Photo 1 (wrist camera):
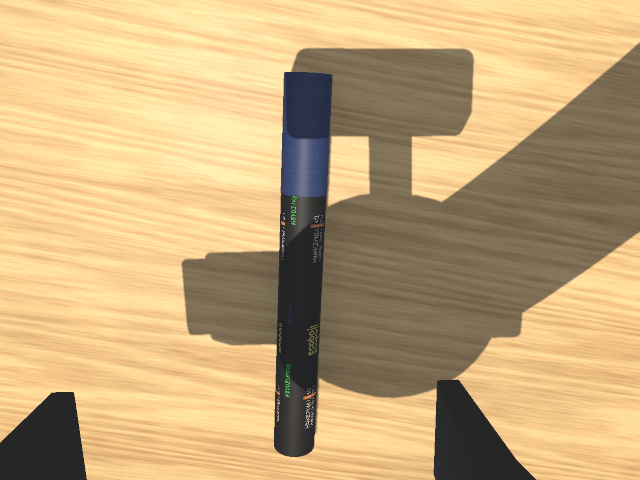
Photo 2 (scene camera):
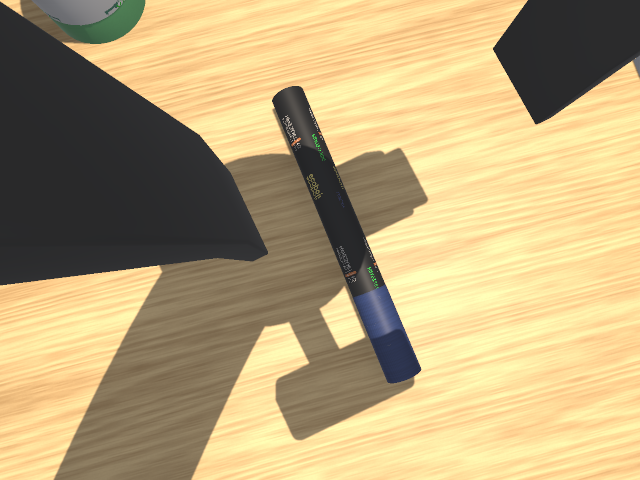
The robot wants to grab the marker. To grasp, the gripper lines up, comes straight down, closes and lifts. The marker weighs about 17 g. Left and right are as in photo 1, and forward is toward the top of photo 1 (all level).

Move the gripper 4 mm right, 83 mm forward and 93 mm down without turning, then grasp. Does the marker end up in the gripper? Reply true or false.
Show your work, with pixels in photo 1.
Open fingertips: (179, 51) and (393, 48)
Their height above the table: 5 mm
Way in: clear.
The fingers overlap it by 11 mm from their tips.
Width at the pads: 15 mm
Once gripped, the pads press on it head-on.
Weight: about 17 g
Center of mass: (300, 274), 69 mm horizontally from the middle of where it's gripped
The pads can hold that.
Answer: true
